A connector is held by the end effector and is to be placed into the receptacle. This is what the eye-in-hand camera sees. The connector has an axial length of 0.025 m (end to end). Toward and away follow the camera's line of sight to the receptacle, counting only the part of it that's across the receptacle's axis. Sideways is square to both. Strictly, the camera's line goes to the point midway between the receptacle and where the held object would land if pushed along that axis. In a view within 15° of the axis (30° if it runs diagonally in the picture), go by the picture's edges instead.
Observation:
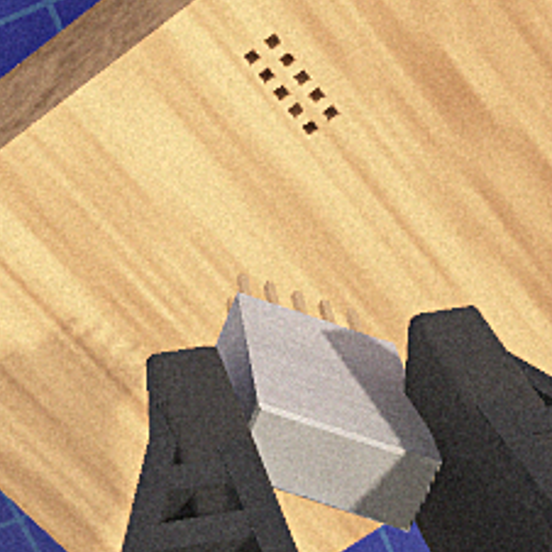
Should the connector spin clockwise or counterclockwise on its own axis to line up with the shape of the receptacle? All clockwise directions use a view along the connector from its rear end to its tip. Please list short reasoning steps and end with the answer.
Across its tip, its midline runs from [232, 287] to [349, 326]
Matched to the receptacle, that would run from [253, 262] to [327, 351]
So it's rolled about 32° counterclockwise
Answer: clockwise
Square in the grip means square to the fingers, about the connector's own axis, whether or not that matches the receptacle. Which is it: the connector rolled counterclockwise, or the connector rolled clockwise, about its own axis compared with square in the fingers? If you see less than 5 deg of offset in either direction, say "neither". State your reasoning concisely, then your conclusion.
Across its tip, its midline runs from [232, 287] to [349, 326]
Square in the fingers, that would run from [228, 310] to [353, 303]
So it's rolled about 24° clockwise
Answer: clockwise
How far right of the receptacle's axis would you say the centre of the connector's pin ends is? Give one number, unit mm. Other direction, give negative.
-9.0
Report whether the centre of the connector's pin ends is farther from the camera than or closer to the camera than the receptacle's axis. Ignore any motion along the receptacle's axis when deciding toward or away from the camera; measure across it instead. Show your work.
Tip at [291, 307], receptacle at [291, 85]
Gap along the axis ≈ 20.8 mm
Pushed straight in, it lands at [245, 195]
Its miss has a component of 79.7 px farther from the camera
Scale that way ≈ 8.72 px/mm
Offset = 79.7 / 8.72 = 9.1 mm
Answer: farther
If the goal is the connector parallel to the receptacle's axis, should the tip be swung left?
yes
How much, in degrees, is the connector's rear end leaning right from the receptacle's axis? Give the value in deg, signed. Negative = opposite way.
-3
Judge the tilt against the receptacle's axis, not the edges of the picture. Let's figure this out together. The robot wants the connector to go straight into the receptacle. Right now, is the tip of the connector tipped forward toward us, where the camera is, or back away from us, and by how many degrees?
Back away from us, 8 degrees.
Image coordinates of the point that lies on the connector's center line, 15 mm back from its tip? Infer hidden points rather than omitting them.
[315, 397]
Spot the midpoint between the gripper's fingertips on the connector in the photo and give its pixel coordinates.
[309, 418]
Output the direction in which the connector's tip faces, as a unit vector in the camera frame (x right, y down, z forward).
[0.06, -0.28, 0.96]
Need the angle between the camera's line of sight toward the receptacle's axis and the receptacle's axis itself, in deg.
27
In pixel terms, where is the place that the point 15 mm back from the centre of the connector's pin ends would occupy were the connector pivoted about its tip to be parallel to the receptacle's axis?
[335, 414]
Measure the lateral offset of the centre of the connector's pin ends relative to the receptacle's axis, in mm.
12.8
